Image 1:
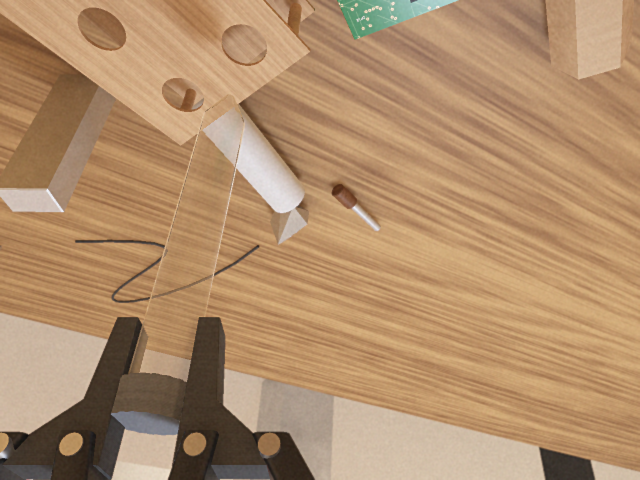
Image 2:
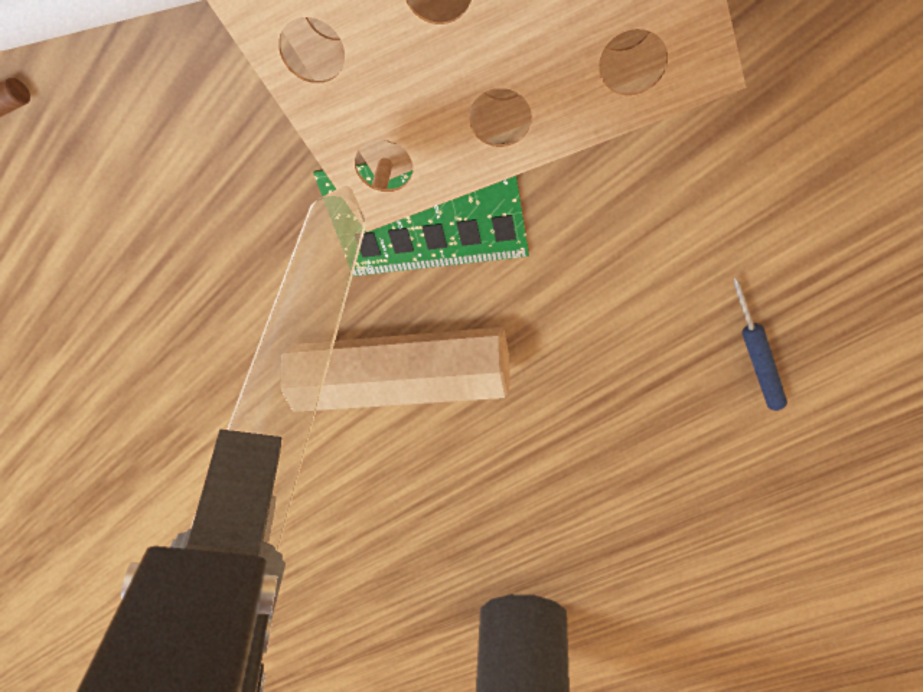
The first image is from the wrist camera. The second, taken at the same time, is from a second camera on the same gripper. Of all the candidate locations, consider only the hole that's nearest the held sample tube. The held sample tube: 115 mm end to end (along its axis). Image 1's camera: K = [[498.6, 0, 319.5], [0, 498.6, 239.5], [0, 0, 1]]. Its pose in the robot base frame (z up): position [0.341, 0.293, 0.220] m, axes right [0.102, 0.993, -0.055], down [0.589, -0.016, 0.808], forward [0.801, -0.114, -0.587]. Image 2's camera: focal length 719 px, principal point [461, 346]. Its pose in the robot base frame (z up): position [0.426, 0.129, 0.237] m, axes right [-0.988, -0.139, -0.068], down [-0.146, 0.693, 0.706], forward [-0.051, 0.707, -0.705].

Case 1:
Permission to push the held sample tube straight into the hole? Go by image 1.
Not yet. Move the held sample tube 8.2 mm closer to the camera. Then guide it straight in.
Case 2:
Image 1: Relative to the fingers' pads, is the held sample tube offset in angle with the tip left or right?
right
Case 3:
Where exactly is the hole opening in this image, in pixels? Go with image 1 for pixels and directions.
[244, 45]
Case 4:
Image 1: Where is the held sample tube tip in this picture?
[229, 98]
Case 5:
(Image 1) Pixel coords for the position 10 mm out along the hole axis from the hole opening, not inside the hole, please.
[240, 61]
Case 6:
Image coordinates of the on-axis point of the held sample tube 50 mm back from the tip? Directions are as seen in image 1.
[203, 203]
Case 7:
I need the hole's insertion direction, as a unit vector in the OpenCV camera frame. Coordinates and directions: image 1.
[0.05, -0.81, 0.59]
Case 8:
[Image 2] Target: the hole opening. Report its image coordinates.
[383, 166]
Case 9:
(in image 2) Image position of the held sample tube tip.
[346, 191]
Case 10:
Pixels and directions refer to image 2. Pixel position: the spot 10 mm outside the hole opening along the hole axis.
[378, 185]
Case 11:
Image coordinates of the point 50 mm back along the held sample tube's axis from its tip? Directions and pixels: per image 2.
[305, 319]
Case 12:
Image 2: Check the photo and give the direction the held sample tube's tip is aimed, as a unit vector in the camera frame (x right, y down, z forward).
[0.07, -0.71, 0.70]
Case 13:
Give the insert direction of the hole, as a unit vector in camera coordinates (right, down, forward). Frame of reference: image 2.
[0.07, -0.71, 0.70]
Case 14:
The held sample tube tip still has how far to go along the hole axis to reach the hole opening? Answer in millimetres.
21.2 mm
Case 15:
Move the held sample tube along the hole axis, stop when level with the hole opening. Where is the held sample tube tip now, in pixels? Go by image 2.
[359, 150]
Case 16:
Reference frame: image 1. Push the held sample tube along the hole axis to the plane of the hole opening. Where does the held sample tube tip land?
[238, 63]
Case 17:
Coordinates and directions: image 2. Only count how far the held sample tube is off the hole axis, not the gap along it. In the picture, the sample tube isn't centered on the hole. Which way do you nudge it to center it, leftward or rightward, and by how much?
Rightward, 7.9 mm
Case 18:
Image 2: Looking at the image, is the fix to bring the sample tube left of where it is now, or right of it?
The fix is to bring it right.
